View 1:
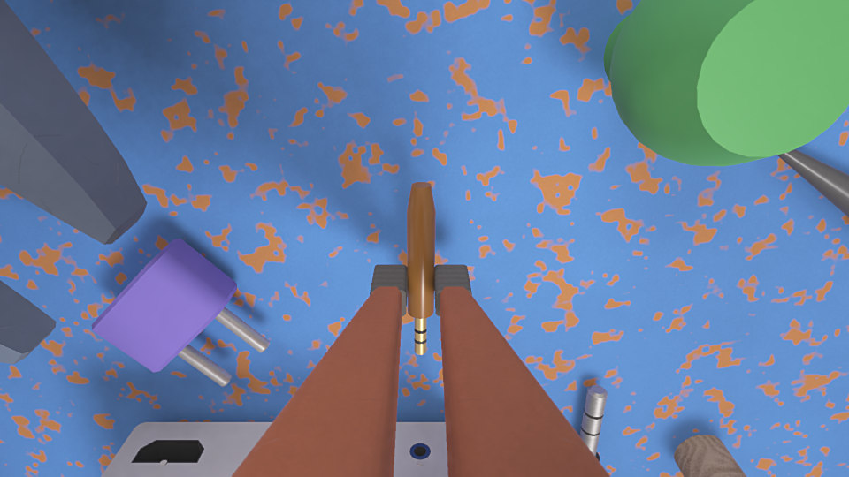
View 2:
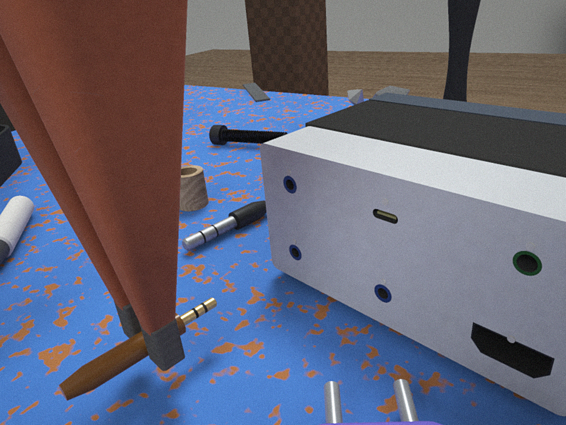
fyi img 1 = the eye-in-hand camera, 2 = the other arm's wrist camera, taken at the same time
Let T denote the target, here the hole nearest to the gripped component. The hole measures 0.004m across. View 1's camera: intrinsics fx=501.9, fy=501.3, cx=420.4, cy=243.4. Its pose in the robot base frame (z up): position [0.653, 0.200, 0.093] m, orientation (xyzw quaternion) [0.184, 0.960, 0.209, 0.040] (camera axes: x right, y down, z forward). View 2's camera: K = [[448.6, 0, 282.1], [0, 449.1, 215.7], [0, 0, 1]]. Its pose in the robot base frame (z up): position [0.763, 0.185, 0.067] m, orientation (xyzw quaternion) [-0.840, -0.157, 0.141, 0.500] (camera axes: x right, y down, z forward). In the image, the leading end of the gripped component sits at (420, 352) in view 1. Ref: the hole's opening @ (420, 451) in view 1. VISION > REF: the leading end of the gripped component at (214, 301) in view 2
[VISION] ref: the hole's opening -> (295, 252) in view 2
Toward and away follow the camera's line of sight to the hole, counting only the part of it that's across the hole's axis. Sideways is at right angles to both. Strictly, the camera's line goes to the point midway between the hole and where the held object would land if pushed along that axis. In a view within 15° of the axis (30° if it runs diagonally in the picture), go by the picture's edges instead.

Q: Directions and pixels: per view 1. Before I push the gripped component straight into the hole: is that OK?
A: Yes. It's lined up and straight, so push it straight in.
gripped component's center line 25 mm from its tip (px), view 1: (420, 276)
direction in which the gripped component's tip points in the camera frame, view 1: [0.00, 0.91, 0.41]
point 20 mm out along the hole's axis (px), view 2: (256, 275)
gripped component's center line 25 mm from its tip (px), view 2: (148, 341)
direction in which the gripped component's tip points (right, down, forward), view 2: [0.72, -0.37, 0.59]
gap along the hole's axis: 38.8 mm
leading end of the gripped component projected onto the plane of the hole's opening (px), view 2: (295, 252)
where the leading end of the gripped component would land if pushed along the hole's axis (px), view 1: (420, 451)
